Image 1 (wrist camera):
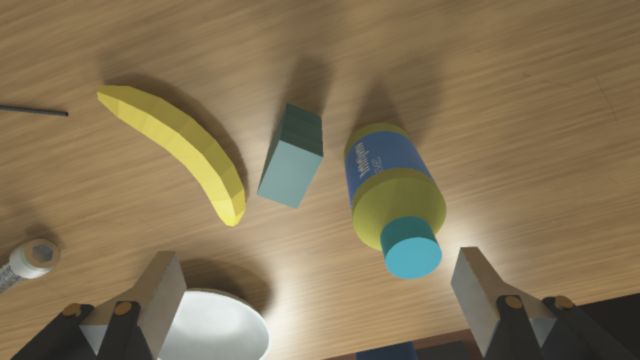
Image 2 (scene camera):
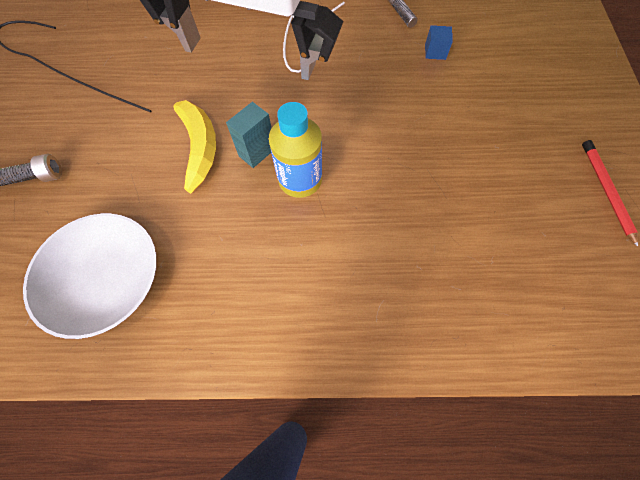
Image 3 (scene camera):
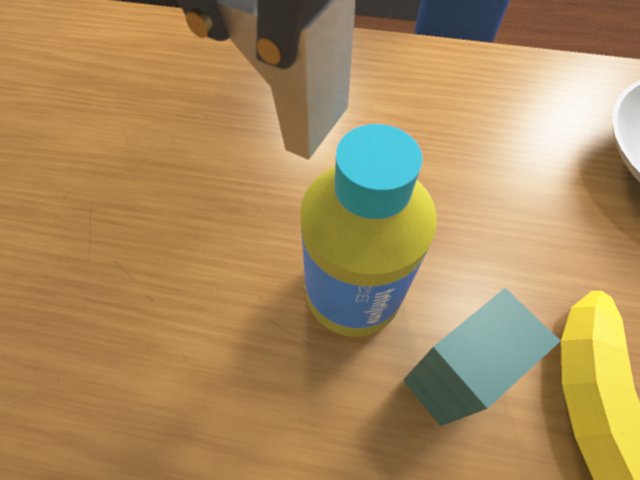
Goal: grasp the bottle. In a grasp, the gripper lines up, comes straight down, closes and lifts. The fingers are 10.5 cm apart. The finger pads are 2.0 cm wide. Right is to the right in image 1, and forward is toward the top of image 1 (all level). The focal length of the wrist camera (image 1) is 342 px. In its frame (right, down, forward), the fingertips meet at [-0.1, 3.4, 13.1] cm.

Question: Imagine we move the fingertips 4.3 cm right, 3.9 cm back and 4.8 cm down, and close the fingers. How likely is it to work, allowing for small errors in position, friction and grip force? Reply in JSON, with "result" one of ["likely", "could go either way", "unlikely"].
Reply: {"result": "could go either way"}

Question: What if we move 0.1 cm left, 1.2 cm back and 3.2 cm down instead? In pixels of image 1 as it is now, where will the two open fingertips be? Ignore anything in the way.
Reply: [207, 238] and [425, 235]

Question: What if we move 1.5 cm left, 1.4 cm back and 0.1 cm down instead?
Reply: [152, 293] and [410, 289]

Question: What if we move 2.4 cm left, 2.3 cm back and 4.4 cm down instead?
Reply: [173, 239] and [372, 236]

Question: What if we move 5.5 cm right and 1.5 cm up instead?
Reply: [325, 300] and [625, 295]

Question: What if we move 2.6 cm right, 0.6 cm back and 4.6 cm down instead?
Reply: [265, 210] and [470, 207]

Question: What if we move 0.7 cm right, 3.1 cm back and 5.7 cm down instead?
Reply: [238, 234] and [420, 232]
